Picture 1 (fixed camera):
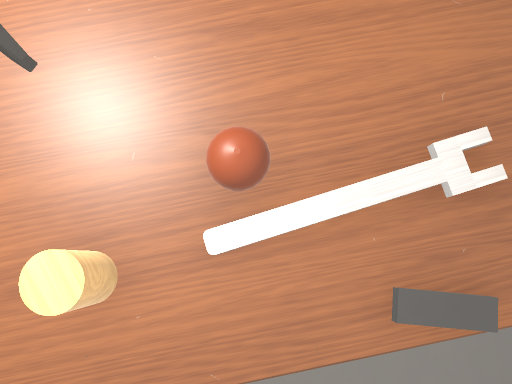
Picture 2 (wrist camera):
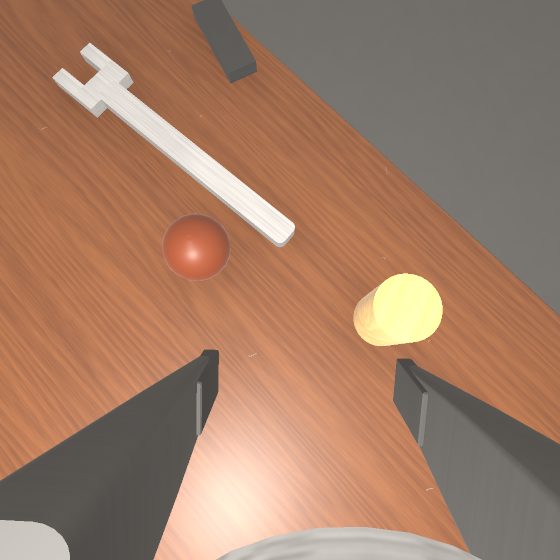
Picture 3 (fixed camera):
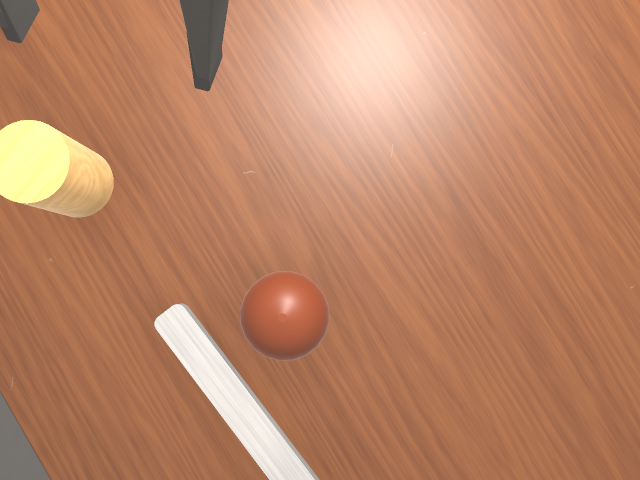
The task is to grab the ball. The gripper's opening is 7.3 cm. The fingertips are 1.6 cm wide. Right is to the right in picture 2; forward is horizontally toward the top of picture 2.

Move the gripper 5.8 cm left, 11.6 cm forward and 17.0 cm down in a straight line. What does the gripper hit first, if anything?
The ball
